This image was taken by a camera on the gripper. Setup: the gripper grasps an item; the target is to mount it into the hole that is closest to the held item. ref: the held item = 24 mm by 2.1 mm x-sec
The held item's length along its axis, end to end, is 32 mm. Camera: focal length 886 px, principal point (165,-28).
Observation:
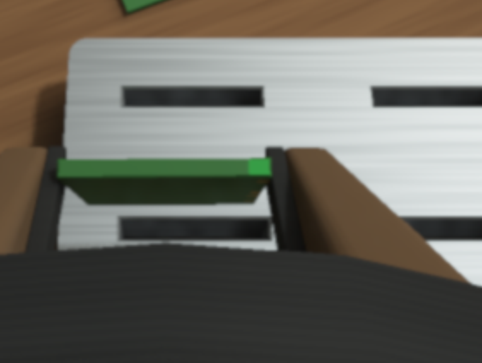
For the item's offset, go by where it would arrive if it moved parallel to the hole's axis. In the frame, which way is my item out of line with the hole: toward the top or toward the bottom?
bottom

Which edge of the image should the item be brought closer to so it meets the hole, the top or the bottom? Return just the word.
top

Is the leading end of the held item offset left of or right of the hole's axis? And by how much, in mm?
4.1 mm left

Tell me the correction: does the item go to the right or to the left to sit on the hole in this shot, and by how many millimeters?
To the right, 4.1 millimeters

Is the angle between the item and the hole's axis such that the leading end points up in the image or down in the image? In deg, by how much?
9.2 degrees up
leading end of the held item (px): (170,198)
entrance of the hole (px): (194,228)
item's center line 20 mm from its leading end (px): (166,181)
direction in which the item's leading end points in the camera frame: [0.03, 0.34, 0.94]
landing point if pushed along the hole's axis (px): (170,234)
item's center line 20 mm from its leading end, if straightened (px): (171,155)
